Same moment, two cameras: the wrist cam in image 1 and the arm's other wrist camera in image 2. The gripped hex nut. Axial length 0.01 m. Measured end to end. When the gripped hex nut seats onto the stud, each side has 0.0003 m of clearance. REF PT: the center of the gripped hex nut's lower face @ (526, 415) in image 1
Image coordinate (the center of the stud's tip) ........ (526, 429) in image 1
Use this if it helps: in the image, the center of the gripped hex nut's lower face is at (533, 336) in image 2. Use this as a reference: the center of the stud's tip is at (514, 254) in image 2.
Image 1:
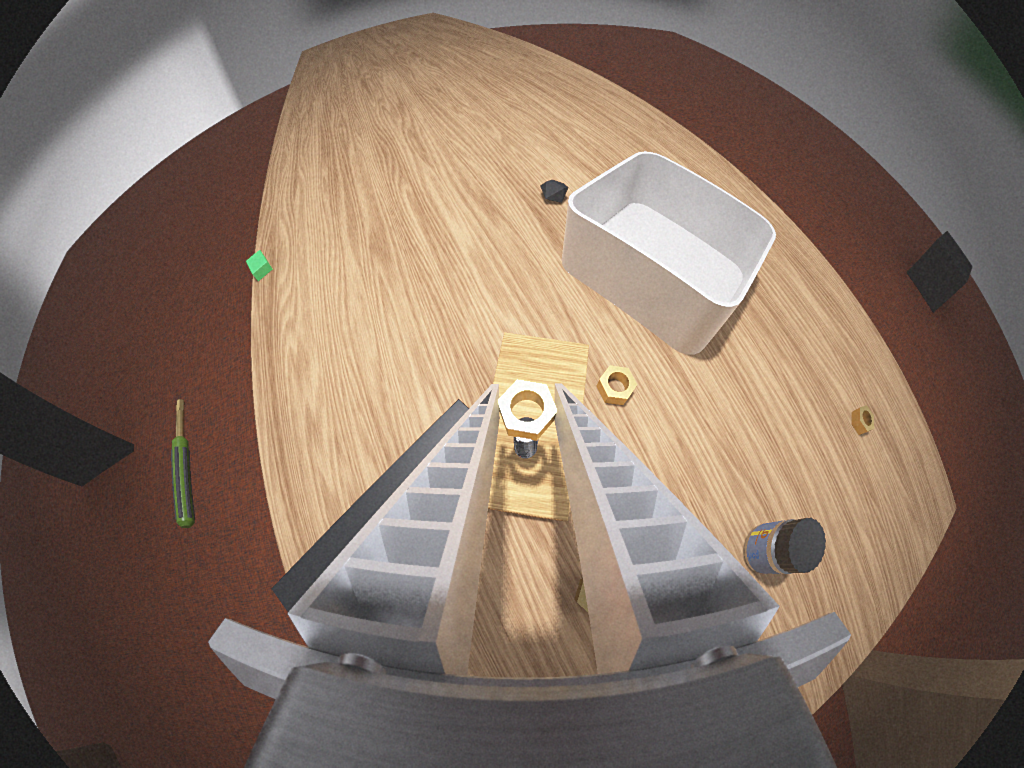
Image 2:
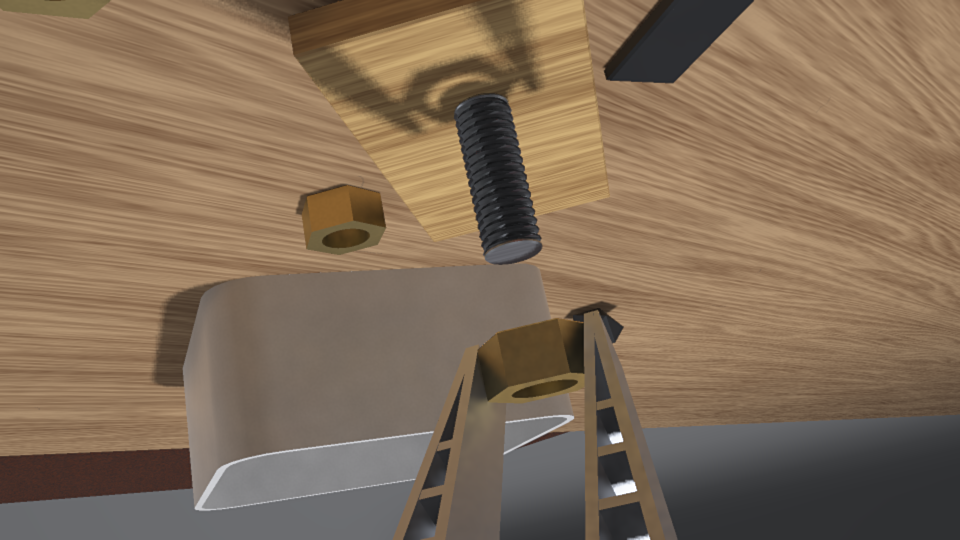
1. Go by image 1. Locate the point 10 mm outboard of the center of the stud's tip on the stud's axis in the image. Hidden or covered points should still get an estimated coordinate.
(526, 422)
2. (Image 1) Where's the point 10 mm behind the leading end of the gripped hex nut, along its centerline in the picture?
(527, 406)
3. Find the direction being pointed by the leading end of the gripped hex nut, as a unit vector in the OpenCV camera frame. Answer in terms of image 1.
[0.03, 0.41, 0.91]
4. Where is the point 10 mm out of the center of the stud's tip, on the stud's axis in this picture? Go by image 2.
(524, 302)
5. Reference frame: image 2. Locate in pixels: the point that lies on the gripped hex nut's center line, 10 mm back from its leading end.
(544, 387)
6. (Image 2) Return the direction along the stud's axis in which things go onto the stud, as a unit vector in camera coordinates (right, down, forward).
[-0.19, -0.93, 0.33]
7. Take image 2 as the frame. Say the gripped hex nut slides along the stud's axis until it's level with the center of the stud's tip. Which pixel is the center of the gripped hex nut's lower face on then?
(514, 255)
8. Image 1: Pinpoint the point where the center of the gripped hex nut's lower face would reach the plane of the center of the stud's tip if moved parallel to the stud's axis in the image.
(526, 427)
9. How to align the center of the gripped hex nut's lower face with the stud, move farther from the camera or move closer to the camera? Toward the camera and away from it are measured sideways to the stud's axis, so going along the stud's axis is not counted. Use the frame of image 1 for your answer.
Closer
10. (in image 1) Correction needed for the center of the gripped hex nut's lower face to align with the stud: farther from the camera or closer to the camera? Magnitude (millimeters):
Closer, 0.8 mm
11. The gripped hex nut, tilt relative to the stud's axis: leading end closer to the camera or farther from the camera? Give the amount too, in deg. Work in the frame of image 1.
0 degrees
